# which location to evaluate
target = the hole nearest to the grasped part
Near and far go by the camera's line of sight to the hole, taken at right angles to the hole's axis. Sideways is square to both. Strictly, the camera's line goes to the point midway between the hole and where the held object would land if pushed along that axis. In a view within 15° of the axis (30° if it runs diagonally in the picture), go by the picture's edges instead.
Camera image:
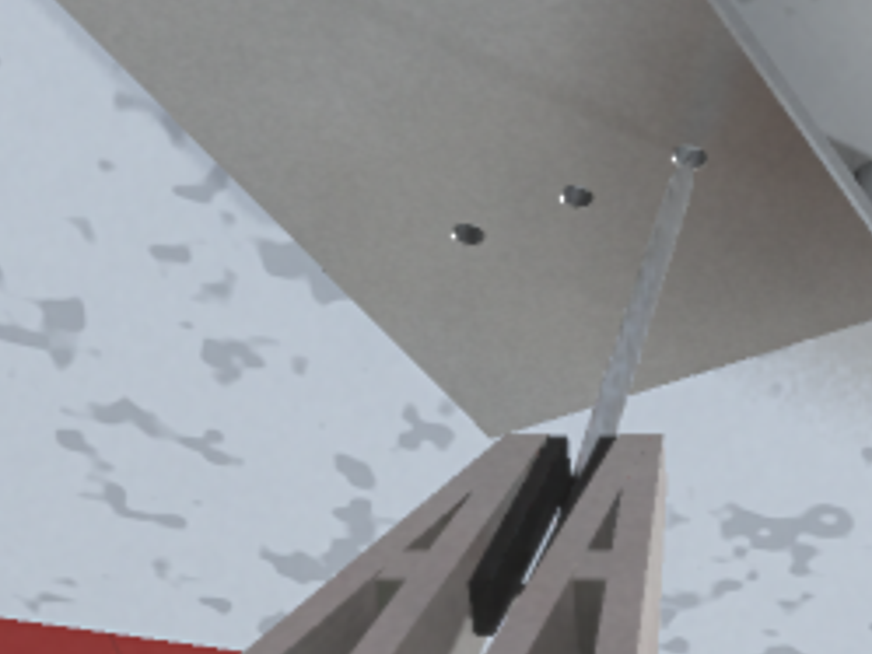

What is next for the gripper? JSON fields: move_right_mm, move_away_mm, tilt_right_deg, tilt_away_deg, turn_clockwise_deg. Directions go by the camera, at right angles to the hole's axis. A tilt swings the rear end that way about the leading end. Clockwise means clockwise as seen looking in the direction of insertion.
{"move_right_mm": 0.0, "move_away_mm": 0.3, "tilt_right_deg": 0, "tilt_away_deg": 0, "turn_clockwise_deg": 0}
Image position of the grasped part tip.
[689, 157]
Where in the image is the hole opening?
[689, 158]
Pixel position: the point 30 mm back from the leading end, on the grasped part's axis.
[609, 406]
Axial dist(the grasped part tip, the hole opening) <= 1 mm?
yes
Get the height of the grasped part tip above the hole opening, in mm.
0.2 mm
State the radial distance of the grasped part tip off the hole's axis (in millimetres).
0.3 mm
